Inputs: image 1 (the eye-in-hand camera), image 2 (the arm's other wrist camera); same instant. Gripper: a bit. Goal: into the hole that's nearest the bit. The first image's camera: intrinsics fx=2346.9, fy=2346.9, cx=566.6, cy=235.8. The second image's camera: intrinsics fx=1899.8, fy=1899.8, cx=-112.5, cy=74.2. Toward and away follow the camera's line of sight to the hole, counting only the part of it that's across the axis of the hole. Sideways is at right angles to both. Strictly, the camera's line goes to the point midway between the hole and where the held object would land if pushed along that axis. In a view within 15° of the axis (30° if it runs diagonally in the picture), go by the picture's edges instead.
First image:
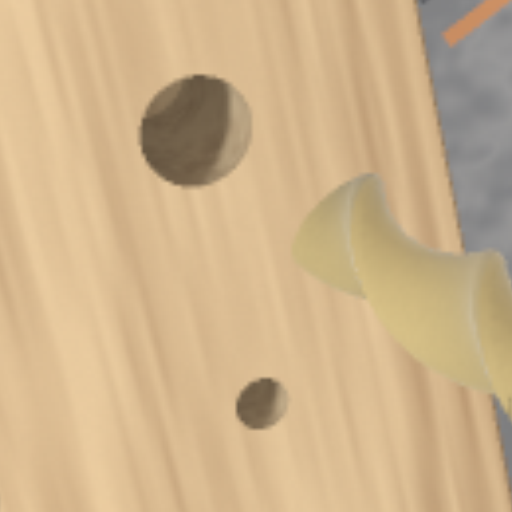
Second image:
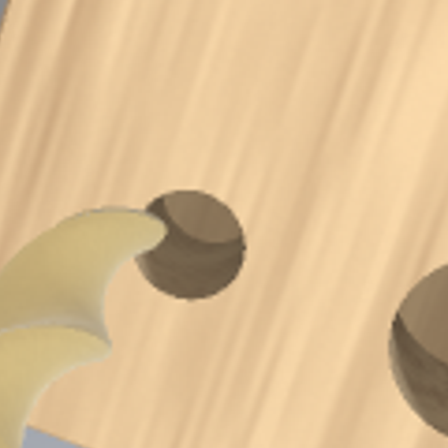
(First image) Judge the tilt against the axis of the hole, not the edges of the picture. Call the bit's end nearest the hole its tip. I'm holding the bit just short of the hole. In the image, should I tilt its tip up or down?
Up
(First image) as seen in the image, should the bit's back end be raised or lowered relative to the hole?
it should be lowered.
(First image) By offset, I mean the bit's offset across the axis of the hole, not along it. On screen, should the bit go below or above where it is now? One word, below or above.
above
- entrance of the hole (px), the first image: (196, 131)
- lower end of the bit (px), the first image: (337, 219)
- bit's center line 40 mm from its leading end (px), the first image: (496, 332)
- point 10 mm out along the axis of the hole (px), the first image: (224, 159)
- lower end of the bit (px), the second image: (107, 234)
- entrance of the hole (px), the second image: (188, 245)
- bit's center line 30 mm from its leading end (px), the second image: (33, 345)
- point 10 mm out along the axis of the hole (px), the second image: (176, 269)
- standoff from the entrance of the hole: 22.4 mm
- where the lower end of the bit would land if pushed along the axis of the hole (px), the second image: (140, 183)
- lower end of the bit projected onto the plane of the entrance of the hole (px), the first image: (267, 153)
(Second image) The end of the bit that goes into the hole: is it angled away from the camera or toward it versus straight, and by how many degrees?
Toward the camera, 5°
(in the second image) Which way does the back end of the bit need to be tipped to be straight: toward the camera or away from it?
The back end needs to be tipped toward the camera.
